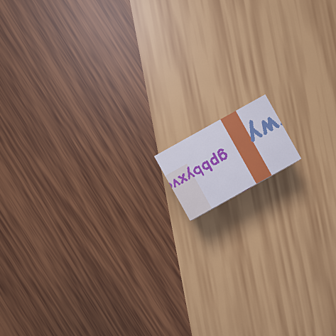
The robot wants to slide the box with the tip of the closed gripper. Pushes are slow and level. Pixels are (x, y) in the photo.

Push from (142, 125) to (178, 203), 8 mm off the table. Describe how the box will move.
It slides, and turns counterclockwise by about 40° (seen from above).
